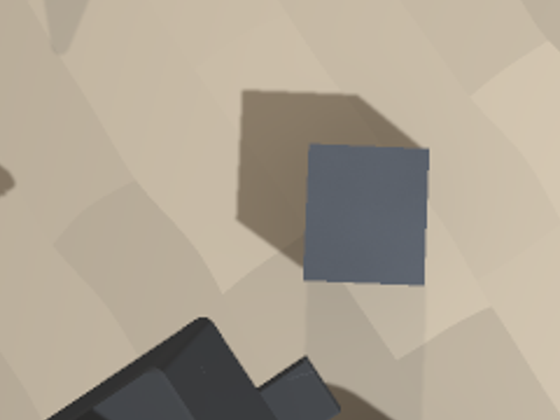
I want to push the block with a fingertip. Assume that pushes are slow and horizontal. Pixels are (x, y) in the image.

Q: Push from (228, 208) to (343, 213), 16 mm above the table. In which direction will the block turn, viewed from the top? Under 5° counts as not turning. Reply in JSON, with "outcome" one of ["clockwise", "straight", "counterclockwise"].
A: {"outcome": "straight"}
